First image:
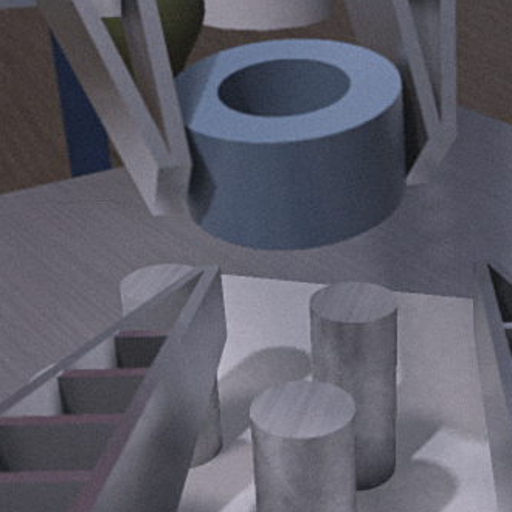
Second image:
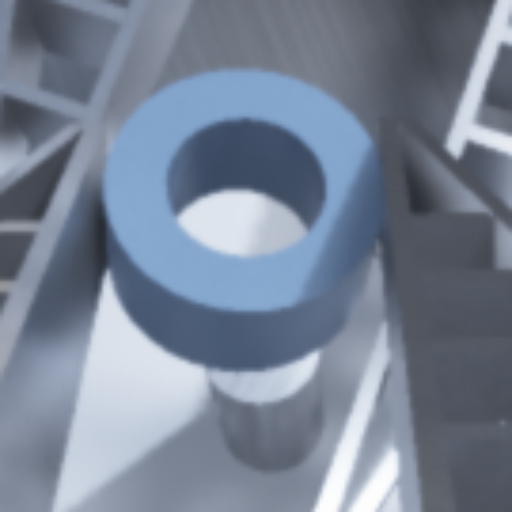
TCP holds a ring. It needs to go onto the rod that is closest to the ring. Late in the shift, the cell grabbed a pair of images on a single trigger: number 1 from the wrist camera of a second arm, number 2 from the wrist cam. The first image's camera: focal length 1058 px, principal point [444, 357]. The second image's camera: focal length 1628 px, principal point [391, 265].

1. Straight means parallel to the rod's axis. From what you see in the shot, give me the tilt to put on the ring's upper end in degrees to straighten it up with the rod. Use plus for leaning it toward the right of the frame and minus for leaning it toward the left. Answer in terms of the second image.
-7°
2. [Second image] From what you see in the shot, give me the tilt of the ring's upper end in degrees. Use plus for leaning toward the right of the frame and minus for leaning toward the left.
7°
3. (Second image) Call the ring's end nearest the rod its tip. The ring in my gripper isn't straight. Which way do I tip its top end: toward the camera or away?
Toward the camera.
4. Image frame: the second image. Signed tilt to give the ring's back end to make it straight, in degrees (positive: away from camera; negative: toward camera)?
-6°
